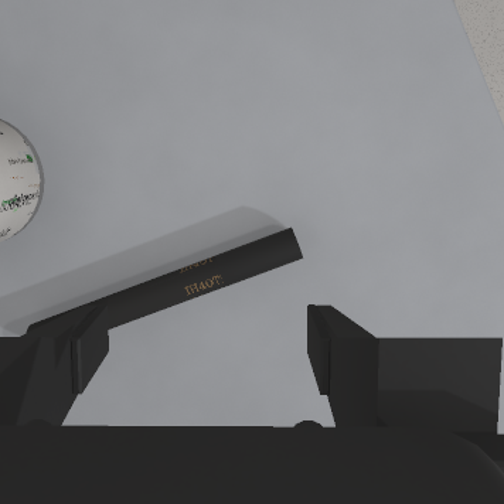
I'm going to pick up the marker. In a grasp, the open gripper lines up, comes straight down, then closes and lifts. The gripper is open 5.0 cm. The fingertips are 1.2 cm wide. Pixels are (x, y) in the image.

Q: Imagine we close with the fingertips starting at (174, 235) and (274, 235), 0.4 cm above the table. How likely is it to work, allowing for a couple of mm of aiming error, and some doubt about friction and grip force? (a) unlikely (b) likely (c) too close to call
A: a
